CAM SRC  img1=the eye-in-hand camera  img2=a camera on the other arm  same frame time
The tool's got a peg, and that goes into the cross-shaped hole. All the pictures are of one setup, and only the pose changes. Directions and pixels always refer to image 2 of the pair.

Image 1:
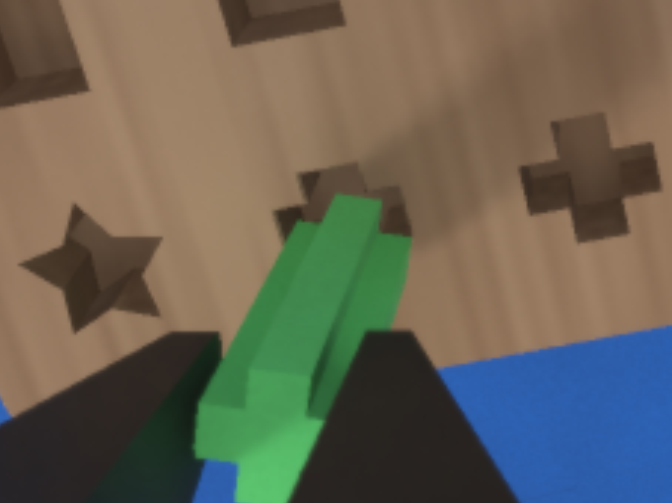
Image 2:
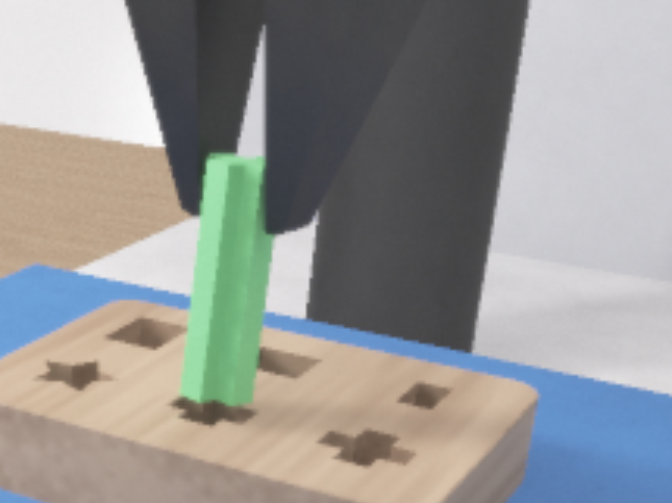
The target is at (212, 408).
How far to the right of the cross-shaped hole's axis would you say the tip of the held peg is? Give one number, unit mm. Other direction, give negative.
0.5

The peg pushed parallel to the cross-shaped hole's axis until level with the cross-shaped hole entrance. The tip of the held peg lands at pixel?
(214, 412)

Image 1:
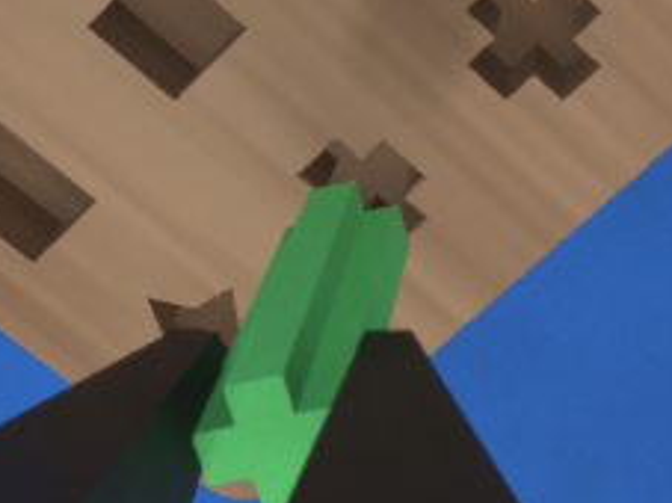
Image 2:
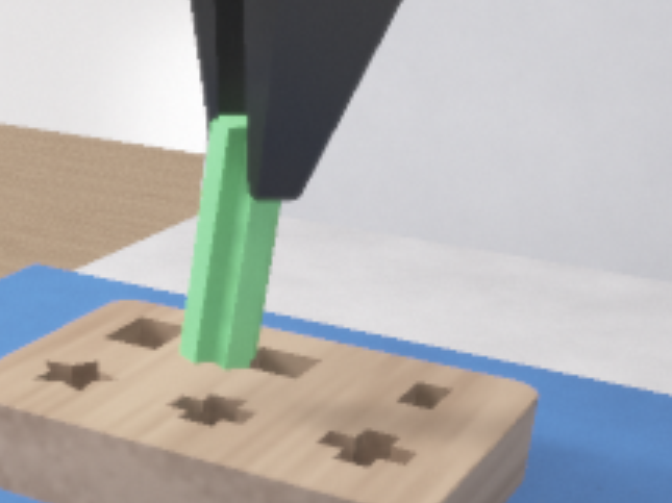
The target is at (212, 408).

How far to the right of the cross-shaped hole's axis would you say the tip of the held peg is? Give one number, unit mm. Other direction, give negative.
0.2

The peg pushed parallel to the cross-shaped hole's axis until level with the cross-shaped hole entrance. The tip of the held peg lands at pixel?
(212, 408)

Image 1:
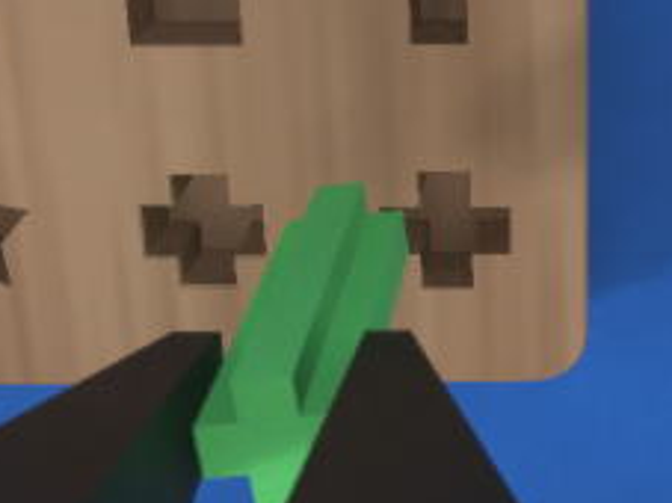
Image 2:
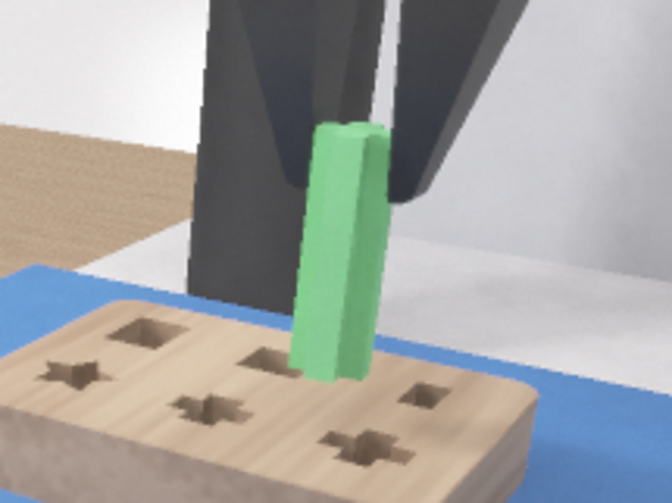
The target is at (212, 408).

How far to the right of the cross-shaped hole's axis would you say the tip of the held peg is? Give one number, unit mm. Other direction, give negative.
19.5

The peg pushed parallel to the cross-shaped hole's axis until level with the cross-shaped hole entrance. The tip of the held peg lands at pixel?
(321, 426)

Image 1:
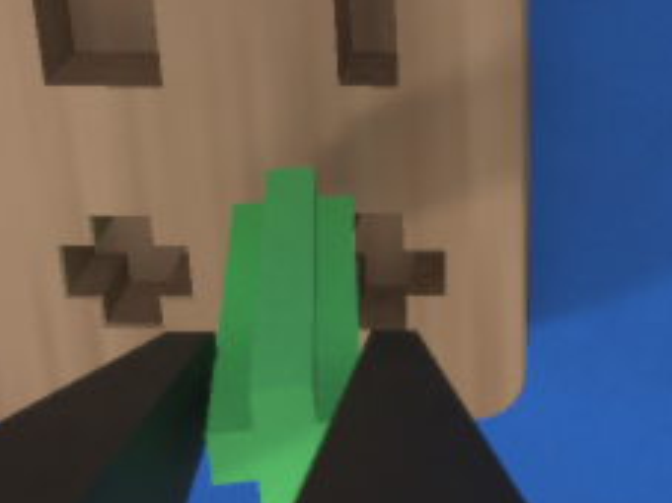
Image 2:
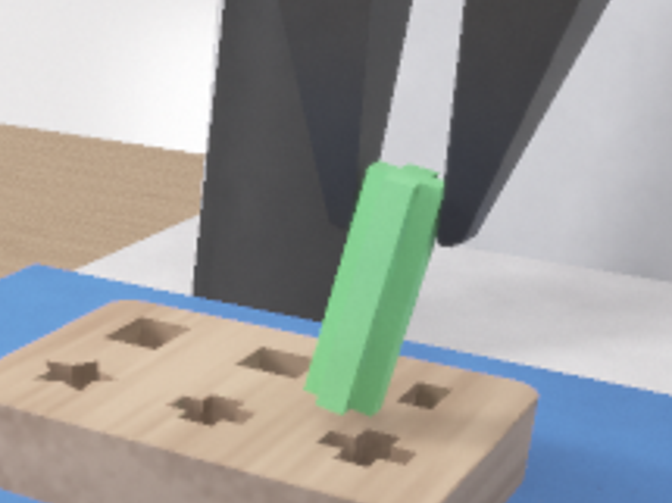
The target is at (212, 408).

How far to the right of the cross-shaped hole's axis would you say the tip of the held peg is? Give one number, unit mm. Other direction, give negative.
22.6

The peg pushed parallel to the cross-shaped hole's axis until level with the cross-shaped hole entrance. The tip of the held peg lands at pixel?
(339, 419)

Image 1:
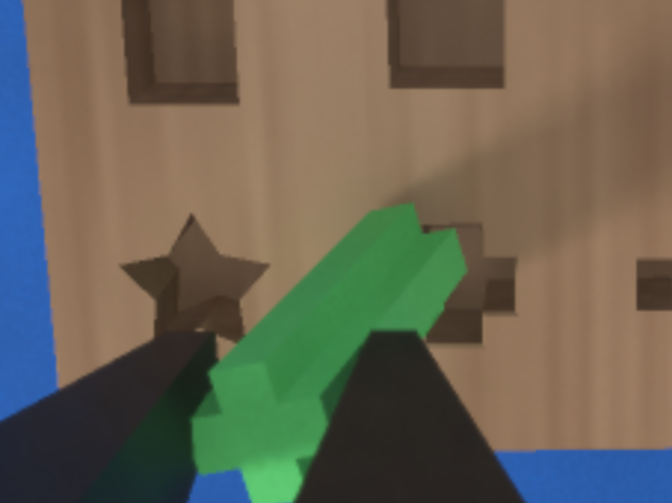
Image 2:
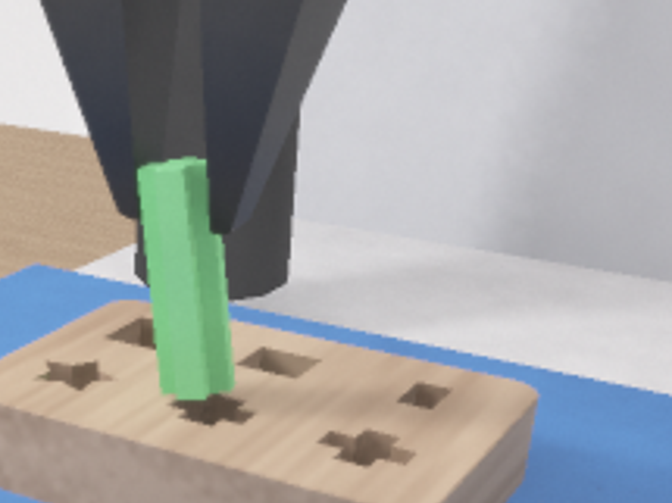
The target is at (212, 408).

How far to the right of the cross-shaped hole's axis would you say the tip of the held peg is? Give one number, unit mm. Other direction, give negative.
-2.8

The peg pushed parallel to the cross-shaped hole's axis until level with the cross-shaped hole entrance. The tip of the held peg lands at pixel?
(197, 396)
